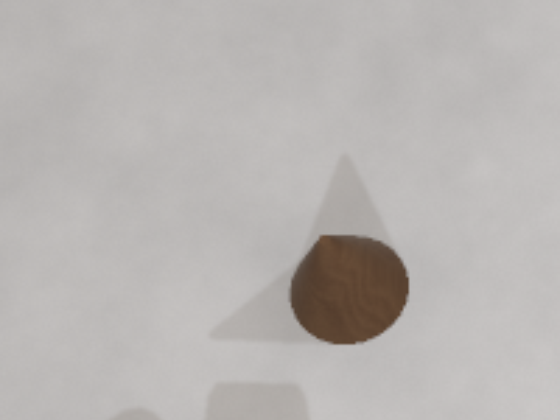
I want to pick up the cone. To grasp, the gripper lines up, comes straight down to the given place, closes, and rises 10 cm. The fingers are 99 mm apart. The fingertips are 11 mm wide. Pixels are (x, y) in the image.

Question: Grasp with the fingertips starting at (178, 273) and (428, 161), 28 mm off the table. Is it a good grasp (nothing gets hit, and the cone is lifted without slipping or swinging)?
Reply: No.
